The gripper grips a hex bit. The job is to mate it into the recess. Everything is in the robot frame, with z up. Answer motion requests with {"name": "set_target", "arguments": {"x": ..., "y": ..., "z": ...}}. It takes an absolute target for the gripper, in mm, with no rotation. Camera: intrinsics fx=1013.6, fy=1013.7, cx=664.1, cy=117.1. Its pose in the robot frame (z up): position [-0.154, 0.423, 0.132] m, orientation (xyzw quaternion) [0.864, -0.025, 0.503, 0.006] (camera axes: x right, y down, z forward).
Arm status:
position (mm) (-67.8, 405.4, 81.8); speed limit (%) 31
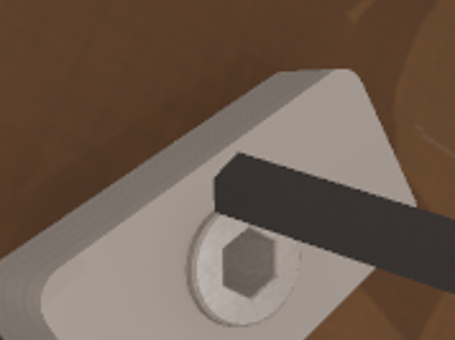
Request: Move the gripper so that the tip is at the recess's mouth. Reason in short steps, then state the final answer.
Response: Now at (-67.8, 405.4, 81.8)
Move by (8.6, -10.8, -9.1)
x: -67.8 + 8.6 = -59.2
y: 405.4 - 10.8 = 394.6
z: 81.8 - 9.1 = 72.7
Answer: {"name": "set_target", "arguments": {"x": -59.2, "y": 394.6, "z": 72.7}}
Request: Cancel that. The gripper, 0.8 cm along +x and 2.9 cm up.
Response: {"name": "set_target", "arguments": {"x": -59.8, "y": 405.4, "z": 110.8}}
